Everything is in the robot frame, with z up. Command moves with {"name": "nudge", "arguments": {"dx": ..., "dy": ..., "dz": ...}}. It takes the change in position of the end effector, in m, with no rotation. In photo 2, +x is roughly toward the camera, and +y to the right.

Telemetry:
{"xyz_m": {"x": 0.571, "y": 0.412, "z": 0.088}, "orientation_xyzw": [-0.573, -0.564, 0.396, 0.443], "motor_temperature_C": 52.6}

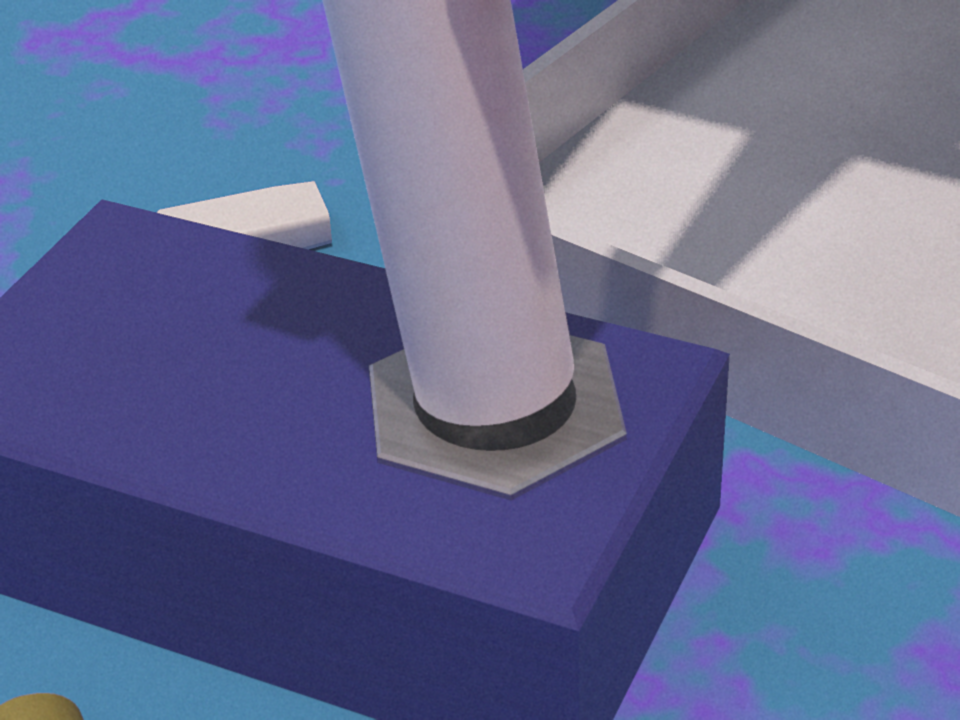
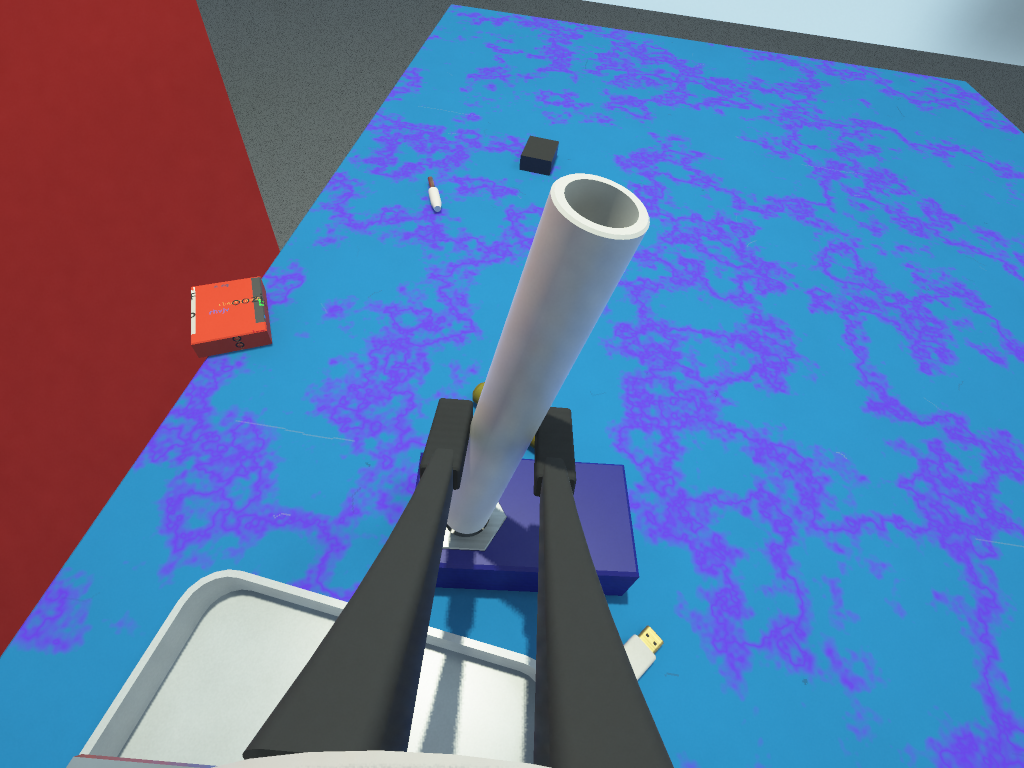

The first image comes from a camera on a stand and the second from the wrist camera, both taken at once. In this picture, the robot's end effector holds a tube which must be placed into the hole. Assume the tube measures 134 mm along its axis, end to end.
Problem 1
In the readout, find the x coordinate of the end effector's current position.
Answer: 0.571 m
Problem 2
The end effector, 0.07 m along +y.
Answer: {"name": "nudge", "arguments": {"dx": 0.000, "dy": 0.070, "dz": 0.000}}
